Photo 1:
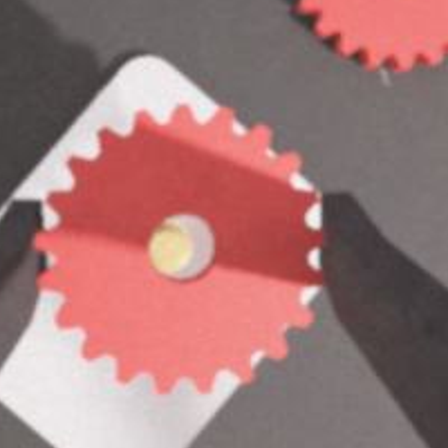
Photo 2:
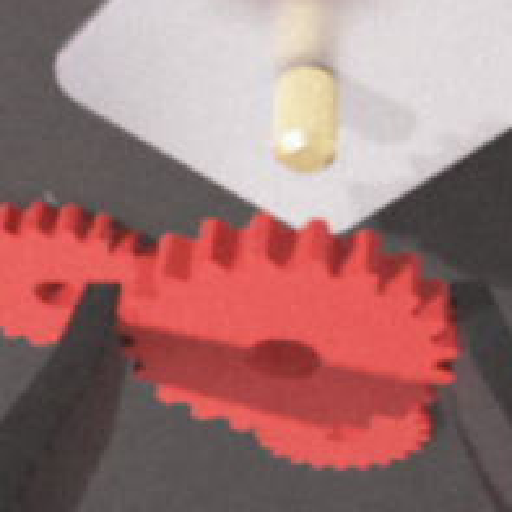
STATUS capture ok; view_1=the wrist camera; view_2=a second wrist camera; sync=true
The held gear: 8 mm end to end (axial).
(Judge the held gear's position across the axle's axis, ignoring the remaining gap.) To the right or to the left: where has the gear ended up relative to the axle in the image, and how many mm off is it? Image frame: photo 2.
To the left, 2 mm
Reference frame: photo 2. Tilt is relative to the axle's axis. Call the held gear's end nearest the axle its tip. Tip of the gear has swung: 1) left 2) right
2
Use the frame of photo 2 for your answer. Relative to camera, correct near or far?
Near
